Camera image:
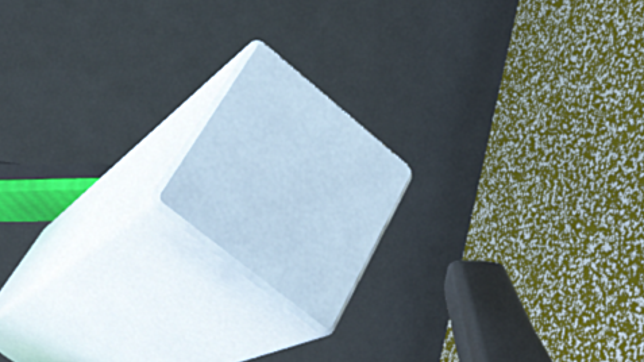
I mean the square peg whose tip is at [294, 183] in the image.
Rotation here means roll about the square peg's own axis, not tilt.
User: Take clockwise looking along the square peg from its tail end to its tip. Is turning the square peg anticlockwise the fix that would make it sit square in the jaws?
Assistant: No
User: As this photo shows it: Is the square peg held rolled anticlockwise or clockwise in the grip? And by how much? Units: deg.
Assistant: Clockwise, 29°
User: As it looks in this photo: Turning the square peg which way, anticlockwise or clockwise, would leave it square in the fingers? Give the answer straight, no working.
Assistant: Anticlockwise
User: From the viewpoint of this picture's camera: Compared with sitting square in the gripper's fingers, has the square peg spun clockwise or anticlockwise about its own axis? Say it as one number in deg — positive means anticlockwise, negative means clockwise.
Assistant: -29
